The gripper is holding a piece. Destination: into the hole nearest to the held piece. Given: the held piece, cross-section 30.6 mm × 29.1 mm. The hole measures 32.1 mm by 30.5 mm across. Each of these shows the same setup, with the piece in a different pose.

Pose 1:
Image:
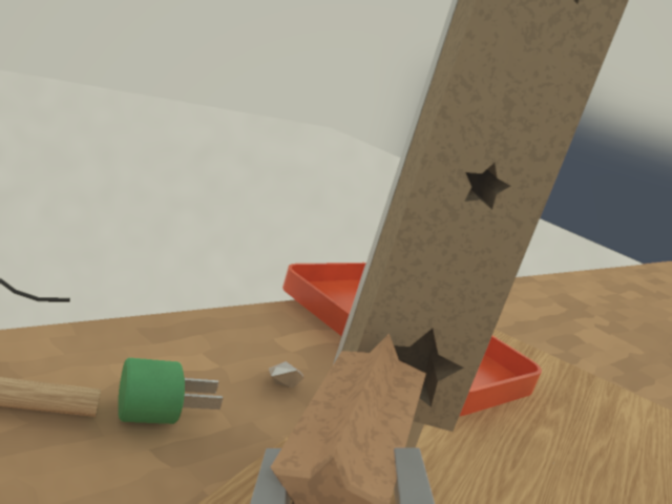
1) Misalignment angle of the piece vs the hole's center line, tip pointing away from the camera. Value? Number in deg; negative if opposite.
+4.9
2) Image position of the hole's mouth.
(417, 368)
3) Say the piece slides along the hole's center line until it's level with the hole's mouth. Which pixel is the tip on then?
(380, 368)

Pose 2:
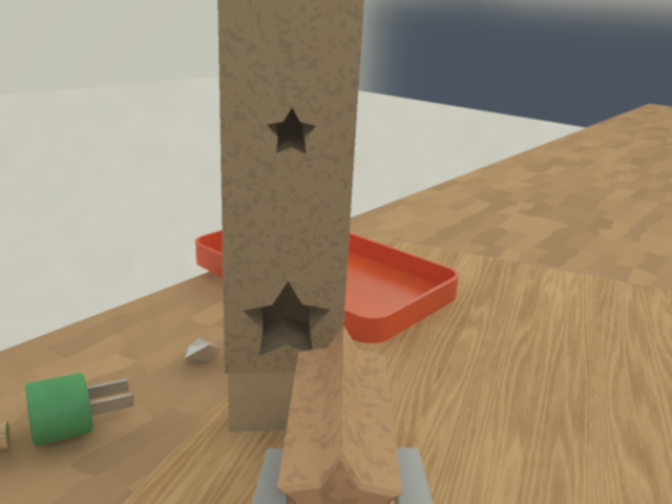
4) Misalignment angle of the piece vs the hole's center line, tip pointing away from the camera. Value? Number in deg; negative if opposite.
+5.9
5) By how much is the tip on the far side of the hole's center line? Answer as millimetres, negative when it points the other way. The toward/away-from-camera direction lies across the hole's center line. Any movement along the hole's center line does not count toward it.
+13.5
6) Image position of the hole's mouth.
(286, 322)
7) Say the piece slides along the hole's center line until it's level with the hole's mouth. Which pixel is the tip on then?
(336, 346)

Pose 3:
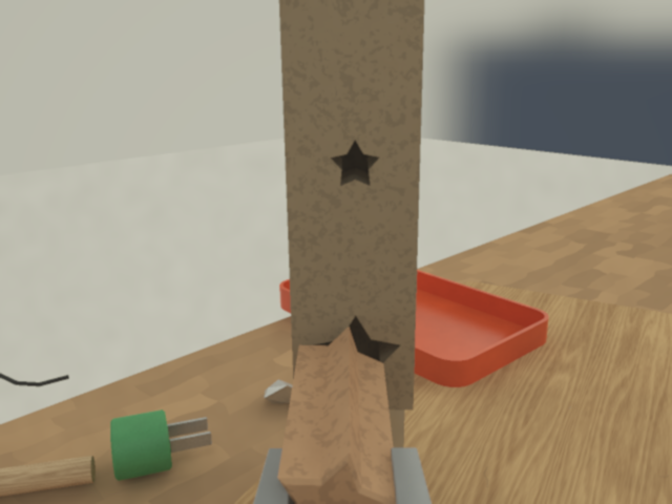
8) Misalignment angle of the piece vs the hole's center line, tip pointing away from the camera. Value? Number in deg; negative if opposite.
0.0
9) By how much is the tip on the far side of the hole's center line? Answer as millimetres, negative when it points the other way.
+1.8
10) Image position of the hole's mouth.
(355, 358)
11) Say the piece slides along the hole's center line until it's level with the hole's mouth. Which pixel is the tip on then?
(338, 362)

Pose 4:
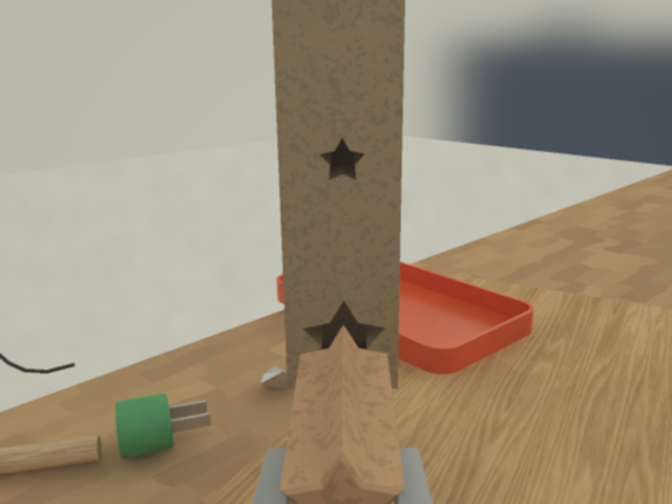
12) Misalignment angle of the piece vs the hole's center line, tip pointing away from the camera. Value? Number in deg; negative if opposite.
0.0
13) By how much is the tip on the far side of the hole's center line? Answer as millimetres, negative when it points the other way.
0.0
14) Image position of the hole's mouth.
(344, 340)
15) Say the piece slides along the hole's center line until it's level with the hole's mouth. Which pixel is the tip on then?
(344, 340)

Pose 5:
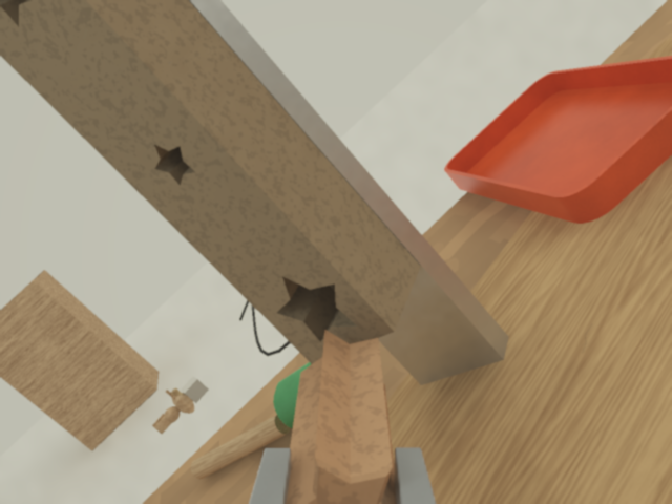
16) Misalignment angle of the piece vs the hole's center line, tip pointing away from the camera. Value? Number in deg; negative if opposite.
+27.7
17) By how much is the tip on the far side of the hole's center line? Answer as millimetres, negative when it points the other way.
+9.5
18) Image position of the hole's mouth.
(313, 309)
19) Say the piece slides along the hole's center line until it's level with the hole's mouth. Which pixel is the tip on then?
(353, 348)

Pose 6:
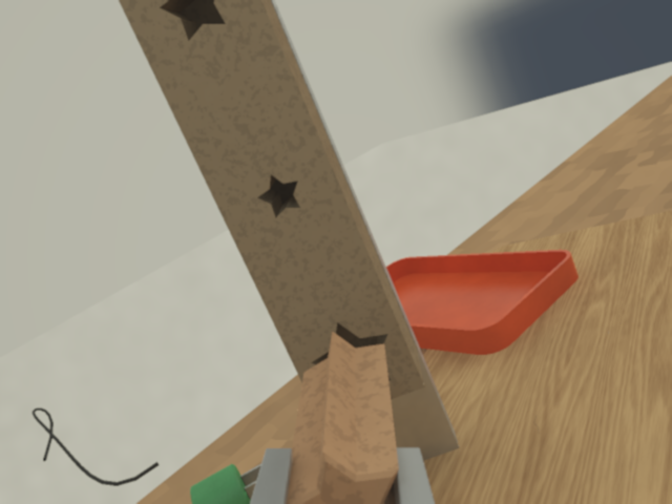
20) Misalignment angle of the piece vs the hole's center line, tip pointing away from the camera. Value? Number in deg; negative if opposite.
-0.1
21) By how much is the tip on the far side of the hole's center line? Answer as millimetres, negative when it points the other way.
-5.0
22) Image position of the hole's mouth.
(354, 359)
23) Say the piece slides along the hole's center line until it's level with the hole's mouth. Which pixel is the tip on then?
(349, 347)

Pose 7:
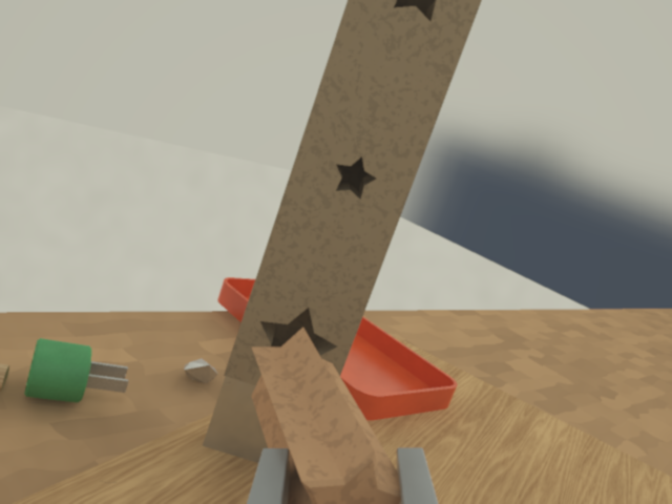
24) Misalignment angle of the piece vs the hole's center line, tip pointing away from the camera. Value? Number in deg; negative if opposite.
-2.0
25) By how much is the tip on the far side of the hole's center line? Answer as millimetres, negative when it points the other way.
-1.9
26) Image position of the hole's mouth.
(294, 345)
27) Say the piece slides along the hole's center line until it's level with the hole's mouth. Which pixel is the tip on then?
(292, 340)

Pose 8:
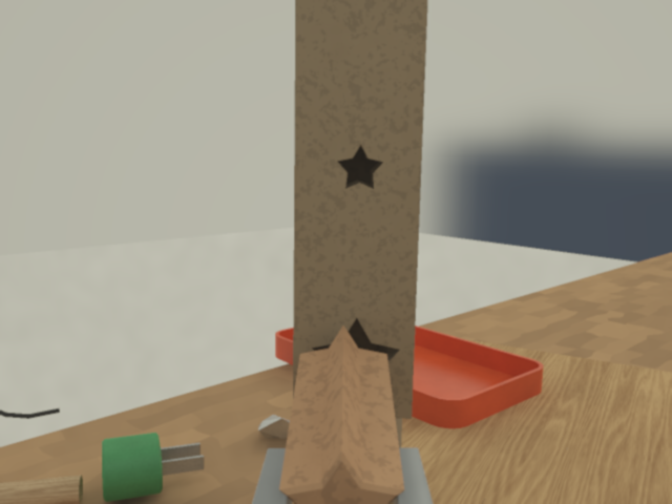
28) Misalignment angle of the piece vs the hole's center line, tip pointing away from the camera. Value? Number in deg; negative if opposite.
-8.5
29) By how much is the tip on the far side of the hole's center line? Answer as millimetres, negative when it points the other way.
-0.5
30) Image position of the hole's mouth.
(355, 362)
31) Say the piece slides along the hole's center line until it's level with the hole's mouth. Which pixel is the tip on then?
(343, 361)
